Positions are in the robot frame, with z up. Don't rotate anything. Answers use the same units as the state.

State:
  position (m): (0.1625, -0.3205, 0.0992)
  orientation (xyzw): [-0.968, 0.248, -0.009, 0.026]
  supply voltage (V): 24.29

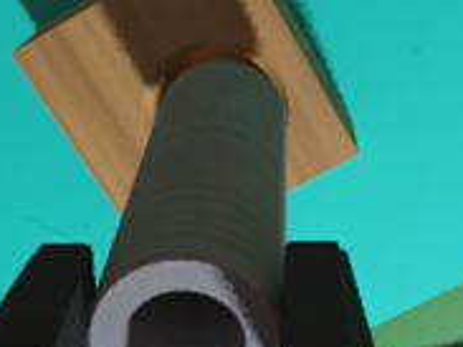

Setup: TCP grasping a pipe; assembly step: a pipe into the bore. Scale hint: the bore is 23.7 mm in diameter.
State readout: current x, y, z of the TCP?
(0.1625, -0.3205, 0.0992)
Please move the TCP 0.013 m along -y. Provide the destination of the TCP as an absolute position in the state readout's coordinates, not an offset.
(0.1625, -0.3335, 0.0992)
